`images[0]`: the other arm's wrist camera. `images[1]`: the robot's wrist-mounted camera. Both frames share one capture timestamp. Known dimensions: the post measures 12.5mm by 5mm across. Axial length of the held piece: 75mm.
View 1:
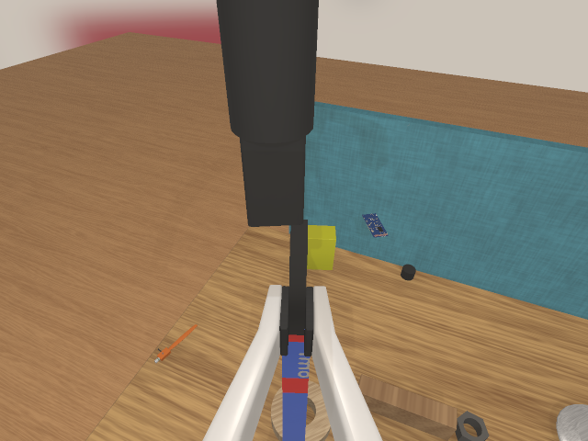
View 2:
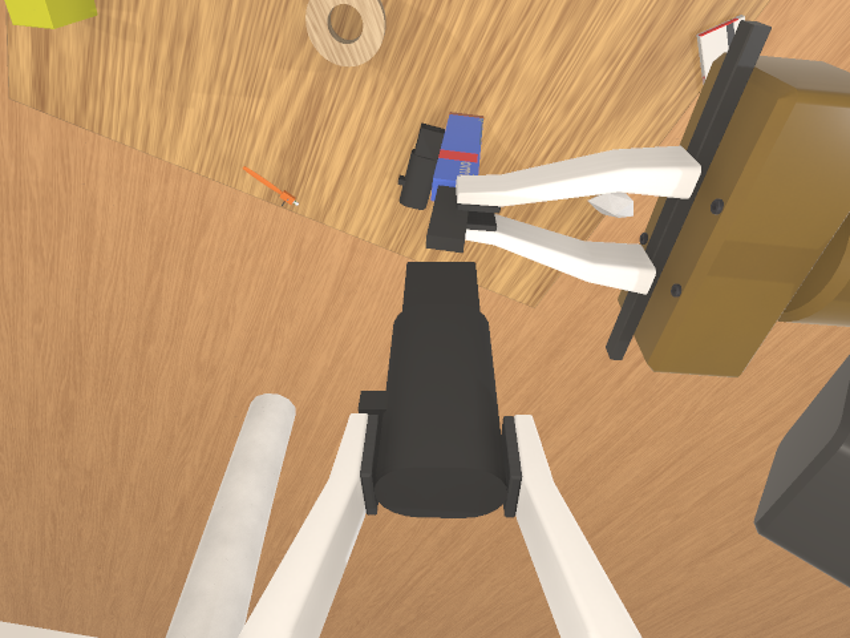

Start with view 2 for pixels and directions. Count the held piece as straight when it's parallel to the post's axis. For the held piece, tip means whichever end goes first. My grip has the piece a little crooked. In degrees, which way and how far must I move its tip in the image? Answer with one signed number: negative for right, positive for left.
-5°

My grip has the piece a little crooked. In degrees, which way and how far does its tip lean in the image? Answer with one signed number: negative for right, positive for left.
5°

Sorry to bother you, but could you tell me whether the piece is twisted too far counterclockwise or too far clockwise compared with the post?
Counterclockwise

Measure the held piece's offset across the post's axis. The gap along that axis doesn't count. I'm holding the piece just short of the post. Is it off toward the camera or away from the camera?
It's off away from the camera.

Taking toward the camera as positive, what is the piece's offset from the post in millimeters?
-7 mm
